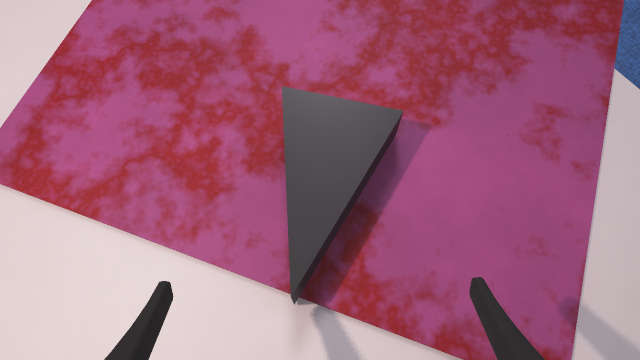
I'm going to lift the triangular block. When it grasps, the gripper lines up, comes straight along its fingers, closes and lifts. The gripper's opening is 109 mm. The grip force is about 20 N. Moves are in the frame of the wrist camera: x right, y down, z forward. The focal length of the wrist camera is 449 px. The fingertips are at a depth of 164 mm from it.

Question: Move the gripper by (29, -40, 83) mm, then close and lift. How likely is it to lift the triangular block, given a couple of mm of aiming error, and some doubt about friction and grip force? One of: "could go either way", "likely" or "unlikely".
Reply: likely

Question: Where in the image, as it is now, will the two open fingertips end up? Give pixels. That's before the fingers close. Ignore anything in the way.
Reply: (275, 179) and (473, 177)

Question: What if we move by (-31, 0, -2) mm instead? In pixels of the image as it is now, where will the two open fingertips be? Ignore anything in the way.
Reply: (84, 290) and (386, 286)

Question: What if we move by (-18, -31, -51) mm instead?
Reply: (34, 216) and (467, 210)

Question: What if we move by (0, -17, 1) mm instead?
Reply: (172, 243) and (469, 239)

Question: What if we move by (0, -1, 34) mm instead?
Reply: (197, 269) and (444, 266)

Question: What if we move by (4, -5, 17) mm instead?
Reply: (194, 266) and (465, 262)

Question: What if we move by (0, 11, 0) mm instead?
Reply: (171, 321) and (470, 317)

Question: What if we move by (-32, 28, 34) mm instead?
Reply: (125, 334) and (372, 331)

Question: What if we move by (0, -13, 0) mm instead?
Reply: (171, 253) and (470, 249)
